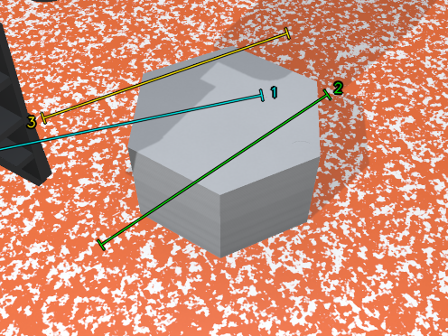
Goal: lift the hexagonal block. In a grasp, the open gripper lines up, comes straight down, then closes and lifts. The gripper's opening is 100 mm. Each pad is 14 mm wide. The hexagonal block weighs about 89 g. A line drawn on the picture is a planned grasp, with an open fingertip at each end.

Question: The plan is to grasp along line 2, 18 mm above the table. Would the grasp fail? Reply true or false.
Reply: false
